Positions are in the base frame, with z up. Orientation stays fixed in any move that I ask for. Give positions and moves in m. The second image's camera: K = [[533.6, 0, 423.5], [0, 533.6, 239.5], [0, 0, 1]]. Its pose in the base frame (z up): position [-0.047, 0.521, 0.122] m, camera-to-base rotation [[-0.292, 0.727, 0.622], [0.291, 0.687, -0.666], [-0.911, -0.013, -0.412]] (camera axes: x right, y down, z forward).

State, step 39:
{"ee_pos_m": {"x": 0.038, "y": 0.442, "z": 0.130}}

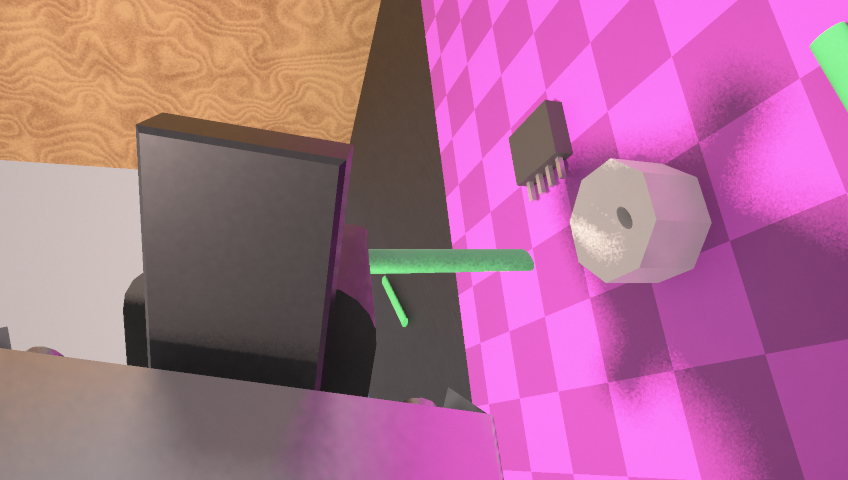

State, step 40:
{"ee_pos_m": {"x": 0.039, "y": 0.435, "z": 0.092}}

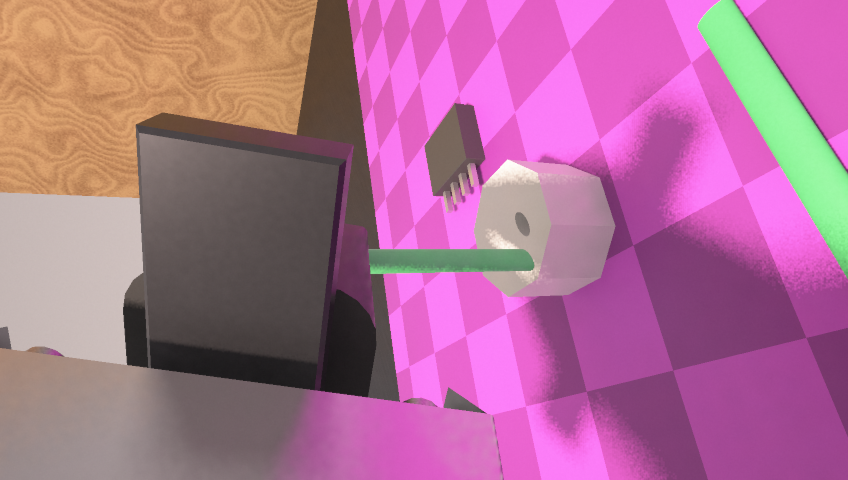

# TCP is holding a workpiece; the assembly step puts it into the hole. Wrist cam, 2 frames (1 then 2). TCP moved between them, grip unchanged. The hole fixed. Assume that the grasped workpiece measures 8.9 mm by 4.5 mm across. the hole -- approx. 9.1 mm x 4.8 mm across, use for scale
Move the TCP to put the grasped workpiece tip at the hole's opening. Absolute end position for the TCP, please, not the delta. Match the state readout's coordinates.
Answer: {"x": 0.039, "y": 0.420, "z": 0.086}
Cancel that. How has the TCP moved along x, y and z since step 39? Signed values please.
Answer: {"x": 0.001, "y": -0.007, "z": -0.038}
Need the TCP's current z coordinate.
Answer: 0.092 m
